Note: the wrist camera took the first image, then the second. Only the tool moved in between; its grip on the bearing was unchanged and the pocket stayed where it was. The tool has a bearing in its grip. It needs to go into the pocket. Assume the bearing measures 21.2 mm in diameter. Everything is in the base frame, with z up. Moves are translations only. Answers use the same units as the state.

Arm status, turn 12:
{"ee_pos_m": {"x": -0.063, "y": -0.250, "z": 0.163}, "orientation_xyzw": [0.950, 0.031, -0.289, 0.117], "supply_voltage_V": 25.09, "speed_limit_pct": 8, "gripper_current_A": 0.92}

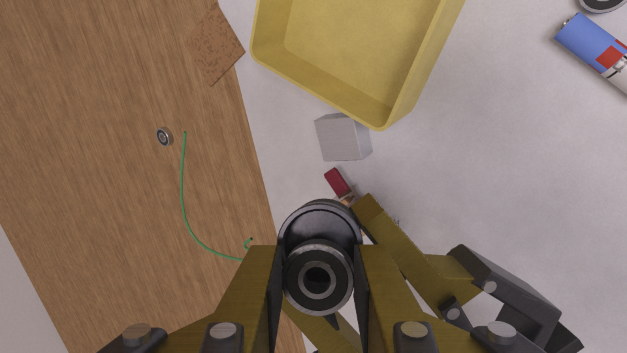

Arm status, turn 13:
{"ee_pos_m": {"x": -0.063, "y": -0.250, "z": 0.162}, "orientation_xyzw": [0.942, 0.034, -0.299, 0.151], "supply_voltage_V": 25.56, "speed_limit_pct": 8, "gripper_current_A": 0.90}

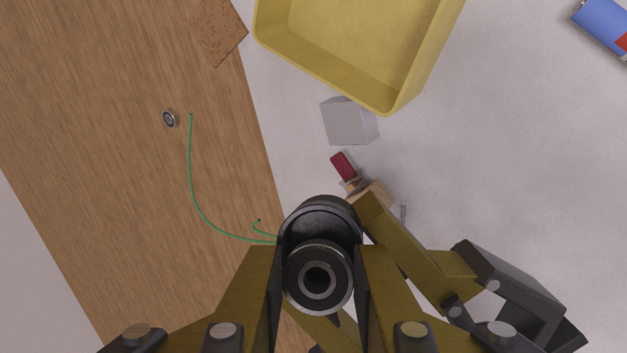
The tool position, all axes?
{"x": -0.063, "y": -0.250, "z": 0.162}
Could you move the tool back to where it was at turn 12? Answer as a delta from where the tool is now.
{"x": 0.000, "y": 0.000, "z": 0.001}
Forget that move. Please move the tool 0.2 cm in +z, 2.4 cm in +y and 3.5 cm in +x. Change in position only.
{"x": 0.035, "y": 0.024, "z": 0.002}
